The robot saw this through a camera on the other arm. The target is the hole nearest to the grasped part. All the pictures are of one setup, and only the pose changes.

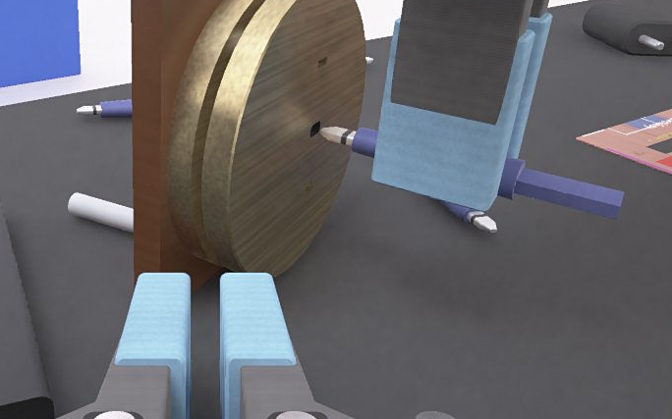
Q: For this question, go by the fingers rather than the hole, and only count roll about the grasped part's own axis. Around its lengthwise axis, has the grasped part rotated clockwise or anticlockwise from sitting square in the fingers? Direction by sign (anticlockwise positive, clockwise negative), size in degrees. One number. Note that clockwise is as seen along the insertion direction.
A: 0

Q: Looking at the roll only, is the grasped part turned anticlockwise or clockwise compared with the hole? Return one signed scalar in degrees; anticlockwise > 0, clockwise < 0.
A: 0

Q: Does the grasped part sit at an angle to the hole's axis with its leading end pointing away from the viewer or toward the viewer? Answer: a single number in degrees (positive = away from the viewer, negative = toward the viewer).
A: 0

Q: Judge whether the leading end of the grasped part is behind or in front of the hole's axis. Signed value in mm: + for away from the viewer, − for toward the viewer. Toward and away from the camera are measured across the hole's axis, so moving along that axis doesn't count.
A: 0
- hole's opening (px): (315, 129)
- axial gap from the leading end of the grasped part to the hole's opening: 2 mm

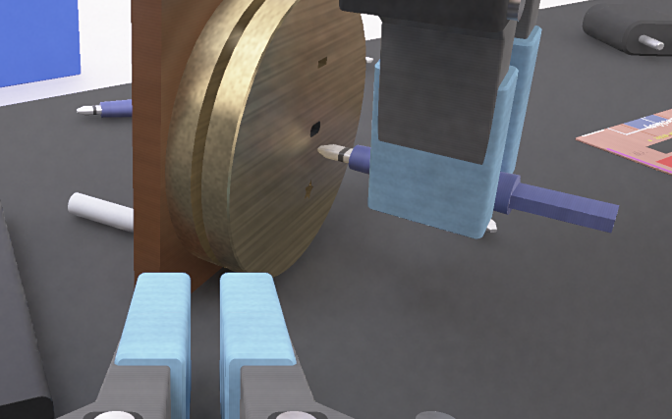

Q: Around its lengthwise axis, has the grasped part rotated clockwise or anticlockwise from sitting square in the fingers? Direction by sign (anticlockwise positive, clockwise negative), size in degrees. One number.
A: -13

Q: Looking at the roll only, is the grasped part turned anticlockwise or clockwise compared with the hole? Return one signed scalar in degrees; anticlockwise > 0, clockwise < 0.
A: -1

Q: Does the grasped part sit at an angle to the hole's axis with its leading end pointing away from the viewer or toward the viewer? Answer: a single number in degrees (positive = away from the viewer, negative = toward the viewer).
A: +2

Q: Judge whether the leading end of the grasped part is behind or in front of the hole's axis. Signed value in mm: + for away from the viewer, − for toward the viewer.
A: +2
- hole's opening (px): (315, 129)
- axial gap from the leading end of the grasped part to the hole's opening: 2 mm

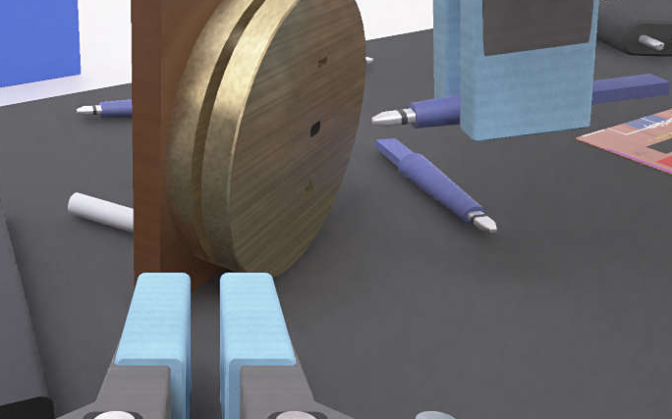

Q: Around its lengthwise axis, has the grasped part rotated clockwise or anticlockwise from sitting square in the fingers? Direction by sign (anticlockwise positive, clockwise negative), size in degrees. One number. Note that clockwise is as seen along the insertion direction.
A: -1

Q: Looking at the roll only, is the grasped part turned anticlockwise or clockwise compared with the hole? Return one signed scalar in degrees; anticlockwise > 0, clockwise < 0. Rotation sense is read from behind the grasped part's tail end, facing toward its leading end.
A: -1

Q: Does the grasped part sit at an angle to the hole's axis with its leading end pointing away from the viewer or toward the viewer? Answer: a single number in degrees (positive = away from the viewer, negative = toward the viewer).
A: -28

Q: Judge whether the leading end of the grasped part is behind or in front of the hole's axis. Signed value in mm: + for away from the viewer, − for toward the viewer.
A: -2
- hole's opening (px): (315, 129)
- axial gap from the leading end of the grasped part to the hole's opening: 14 mm

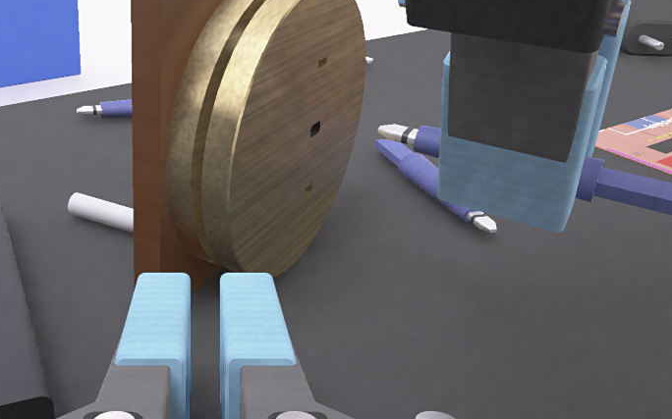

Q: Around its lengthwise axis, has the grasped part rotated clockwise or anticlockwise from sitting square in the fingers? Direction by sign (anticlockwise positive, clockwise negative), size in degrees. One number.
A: -18

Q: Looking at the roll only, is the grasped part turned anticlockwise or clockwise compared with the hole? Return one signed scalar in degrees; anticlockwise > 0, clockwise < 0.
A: +4

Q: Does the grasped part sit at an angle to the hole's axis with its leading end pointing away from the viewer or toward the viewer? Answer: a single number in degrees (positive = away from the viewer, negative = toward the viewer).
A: 0

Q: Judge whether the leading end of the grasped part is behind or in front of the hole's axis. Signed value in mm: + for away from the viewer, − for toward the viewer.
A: -2
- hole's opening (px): (315, 129)
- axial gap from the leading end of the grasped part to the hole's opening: 16 mm

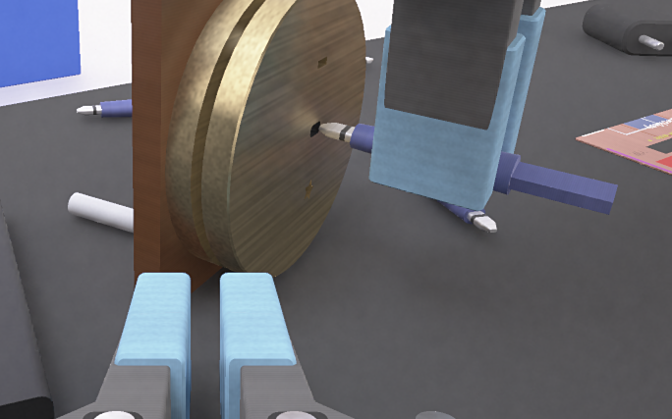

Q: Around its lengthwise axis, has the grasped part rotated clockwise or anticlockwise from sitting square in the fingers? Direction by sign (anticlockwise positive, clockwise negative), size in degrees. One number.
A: 0

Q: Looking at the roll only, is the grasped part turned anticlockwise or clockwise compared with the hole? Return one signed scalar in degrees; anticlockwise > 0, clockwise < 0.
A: +6

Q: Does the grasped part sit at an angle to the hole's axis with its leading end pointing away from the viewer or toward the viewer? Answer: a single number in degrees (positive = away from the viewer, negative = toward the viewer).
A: 0

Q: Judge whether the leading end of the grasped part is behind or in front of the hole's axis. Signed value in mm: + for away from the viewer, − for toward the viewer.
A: +2
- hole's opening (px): (315, 129)
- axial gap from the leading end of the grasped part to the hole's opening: 0 mm

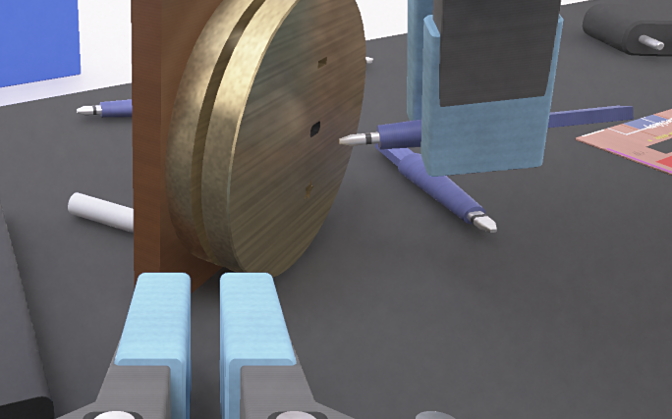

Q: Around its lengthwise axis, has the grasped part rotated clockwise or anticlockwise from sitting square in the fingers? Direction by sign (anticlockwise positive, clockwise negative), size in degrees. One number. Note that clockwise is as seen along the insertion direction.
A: -30

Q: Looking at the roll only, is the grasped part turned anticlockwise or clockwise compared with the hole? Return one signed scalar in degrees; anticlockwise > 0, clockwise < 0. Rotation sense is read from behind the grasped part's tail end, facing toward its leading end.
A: -16

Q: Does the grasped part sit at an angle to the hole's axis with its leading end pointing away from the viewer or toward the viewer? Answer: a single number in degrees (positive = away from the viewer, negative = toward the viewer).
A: -22

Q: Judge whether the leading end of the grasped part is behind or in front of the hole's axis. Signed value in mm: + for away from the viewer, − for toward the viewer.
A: +1
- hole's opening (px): (315, 129)
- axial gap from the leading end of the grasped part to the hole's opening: 6 mm

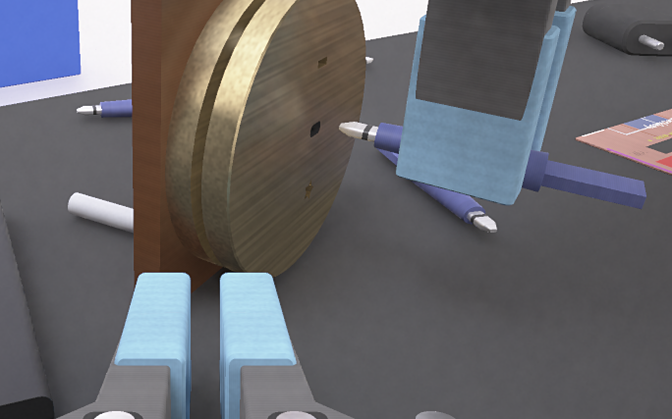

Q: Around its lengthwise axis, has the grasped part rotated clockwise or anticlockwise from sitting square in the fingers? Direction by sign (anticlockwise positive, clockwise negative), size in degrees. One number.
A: 0

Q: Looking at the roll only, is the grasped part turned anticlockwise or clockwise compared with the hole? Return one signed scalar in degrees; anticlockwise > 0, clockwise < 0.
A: +1

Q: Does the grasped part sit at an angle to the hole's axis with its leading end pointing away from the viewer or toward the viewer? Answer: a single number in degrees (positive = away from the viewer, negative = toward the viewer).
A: -8

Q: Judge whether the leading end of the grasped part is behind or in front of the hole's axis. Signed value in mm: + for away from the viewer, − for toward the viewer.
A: 0
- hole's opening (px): (315, 129)
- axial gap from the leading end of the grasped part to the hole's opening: 6 mm

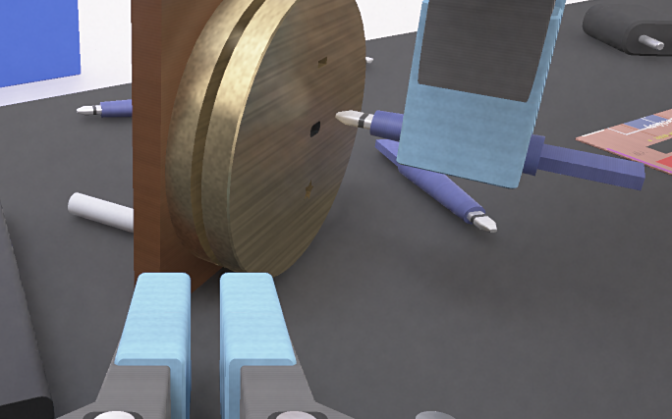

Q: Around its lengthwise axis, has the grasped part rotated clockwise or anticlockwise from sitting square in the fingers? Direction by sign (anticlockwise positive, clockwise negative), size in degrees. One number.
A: 0

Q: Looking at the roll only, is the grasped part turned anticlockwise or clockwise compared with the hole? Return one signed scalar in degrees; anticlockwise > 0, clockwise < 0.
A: +1

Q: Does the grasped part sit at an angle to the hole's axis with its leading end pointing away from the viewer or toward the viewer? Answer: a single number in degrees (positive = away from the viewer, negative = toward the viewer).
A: -5

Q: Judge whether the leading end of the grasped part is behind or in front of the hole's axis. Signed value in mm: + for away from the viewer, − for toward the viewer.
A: 0
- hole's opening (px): (315, 129)
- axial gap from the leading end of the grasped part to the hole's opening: 4 mm
